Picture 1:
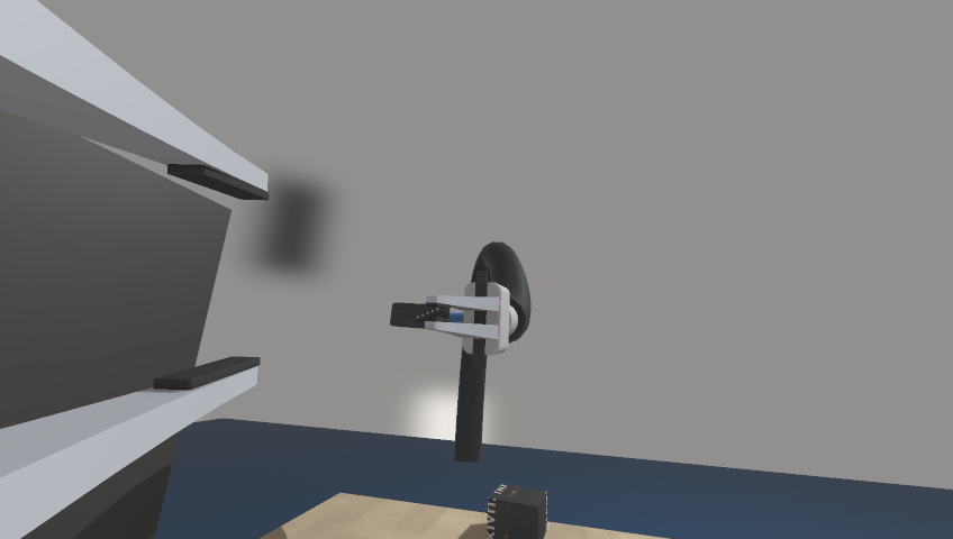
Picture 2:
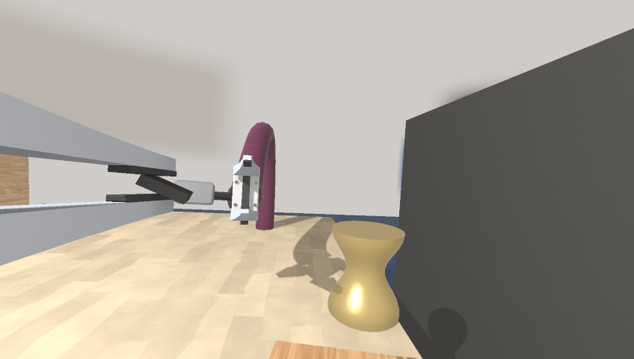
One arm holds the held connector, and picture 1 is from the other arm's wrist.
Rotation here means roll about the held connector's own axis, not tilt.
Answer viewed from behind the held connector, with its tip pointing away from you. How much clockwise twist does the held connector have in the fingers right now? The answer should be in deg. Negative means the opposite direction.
25
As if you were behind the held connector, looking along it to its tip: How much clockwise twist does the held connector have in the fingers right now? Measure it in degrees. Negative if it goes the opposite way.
25
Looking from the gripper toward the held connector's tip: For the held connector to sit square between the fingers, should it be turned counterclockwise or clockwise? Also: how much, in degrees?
25° counterclockwise
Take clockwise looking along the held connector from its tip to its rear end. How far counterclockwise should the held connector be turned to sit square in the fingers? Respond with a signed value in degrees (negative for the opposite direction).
-25
